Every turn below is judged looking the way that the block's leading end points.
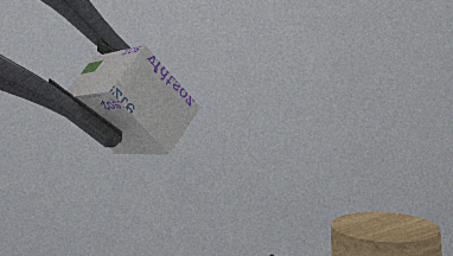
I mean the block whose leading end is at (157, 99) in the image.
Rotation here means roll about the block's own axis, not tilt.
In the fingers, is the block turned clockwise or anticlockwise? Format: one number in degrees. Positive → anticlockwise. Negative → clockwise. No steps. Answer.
-11
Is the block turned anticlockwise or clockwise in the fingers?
clockwise
